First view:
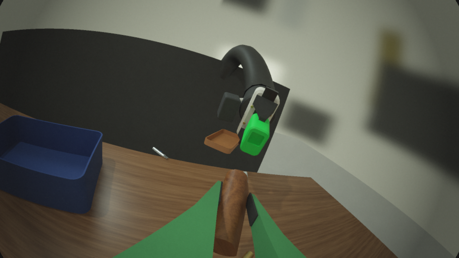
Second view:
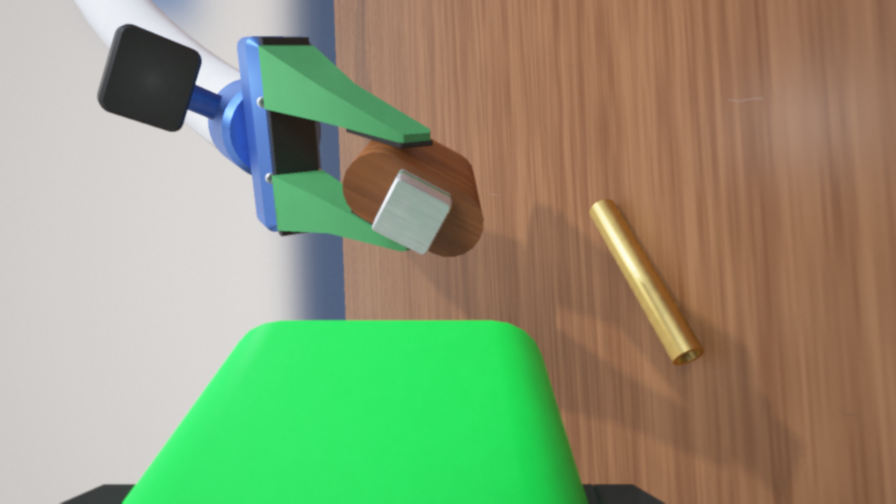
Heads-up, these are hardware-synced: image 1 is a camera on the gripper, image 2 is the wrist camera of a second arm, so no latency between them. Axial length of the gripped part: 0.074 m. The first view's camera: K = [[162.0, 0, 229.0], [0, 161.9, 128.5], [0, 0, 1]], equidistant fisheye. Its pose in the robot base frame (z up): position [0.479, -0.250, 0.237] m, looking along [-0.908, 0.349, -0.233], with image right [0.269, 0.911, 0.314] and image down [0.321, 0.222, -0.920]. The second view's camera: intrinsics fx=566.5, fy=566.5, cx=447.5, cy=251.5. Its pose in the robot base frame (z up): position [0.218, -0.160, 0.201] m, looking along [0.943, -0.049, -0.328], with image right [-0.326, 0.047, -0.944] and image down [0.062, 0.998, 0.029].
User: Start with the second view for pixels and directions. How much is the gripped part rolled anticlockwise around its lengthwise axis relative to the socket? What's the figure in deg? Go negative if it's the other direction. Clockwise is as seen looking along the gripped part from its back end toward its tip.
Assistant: 28
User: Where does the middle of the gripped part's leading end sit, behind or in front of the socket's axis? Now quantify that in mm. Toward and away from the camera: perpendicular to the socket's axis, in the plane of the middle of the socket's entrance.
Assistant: In front, 9.6 mm
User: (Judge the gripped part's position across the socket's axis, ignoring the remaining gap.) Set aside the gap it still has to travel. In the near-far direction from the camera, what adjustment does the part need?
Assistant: Move it farther from the camera.
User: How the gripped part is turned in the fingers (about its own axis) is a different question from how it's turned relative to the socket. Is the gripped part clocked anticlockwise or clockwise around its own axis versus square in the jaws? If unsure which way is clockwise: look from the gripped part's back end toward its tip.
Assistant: Anticlockwise
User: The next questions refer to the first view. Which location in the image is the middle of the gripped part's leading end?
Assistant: (239, 176)
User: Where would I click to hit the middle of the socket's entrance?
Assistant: (255, 139)
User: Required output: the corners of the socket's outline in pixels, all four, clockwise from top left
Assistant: (252, 131), (265, 136), (258, 146), (246, 141)
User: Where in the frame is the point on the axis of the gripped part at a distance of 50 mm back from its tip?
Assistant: (228, 220)
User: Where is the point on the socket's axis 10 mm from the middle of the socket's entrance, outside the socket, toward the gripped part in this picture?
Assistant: (255, 143)
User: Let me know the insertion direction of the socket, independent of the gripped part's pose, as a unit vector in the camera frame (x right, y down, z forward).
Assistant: [0.21, -0.49, 0.85]
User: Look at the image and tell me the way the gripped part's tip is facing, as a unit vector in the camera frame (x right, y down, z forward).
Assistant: [0.21, -0.49, 0.85]
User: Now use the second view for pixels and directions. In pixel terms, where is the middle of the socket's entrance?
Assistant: (350, 400)
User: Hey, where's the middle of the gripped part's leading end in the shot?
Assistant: (411, 217)
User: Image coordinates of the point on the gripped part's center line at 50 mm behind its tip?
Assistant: (420, 176)
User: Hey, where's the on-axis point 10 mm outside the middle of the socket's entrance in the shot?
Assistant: (360, 365)
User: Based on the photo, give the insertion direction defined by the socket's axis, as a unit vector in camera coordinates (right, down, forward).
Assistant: [0.00, 0.34, -0.94]
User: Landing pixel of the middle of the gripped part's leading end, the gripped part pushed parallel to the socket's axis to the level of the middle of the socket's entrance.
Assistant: (382, 349)
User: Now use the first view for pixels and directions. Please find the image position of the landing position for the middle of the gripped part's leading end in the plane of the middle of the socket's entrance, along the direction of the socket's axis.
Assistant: (248, 139)
